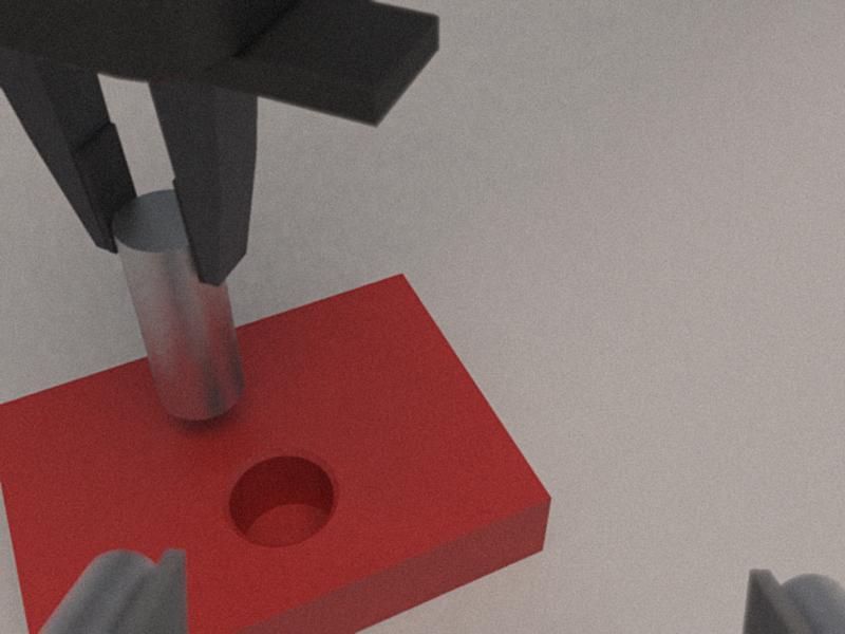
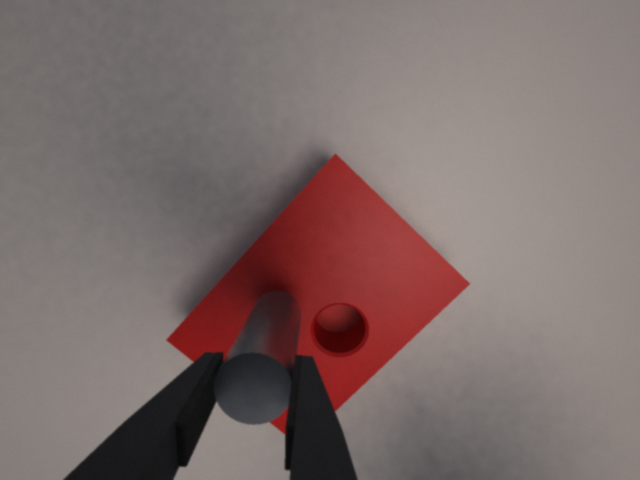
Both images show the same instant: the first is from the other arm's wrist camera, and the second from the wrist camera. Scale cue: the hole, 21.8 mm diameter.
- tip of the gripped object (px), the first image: (201, 387)
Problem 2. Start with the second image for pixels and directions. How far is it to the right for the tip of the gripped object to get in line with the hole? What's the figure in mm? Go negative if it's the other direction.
25
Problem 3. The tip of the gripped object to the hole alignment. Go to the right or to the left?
right
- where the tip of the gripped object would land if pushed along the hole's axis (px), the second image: (280, 303)
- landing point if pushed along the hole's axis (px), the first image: (210, 418)
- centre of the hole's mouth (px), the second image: (339, 330)
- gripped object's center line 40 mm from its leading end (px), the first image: (169, 244)
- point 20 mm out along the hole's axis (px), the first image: (269, 437)
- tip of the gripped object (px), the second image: (277, 313)
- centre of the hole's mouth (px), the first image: (280, 495)
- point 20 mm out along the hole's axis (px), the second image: (343, 356)
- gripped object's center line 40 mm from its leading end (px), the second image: (257, 374)
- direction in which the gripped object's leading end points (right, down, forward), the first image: [-0.02, 0.71, 0.70]
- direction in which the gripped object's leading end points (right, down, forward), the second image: [-0.01, -0.15, 0.99]
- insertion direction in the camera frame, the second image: [0.00, -0.18, 0.98]
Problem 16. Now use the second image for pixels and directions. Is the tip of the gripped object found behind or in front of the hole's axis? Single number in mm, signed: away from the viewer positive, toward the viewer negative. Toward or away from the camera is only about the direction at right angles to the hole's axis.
-10
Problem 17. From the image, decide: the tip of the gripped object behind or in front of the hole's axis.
in front
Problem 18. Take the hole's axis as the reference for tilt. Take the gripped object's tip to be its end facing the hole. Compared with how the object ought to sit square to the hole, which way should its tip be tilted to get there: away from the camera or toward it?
Toward it
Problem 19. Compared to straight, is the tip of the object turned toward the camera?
No
